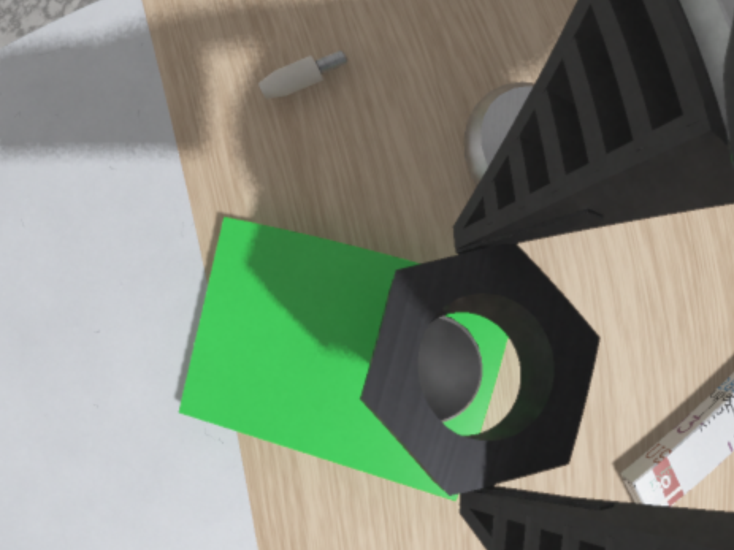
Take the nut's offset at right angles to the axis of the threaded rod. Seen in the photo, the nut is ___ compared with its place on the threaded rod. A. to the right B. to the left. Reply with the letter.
A

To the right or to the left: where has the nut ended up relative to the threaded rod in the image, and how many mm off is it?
To the right, 6.6 mm

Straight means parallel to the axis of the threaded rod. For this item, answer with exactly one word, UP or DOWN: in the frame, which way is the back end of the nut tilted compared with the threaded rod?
UP

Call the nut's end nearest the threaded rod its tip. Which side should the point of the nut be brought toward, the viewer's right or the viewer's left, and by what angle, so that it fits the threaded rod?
The viewer's right, 4°

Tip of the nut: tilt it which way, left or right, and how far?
4° to the right
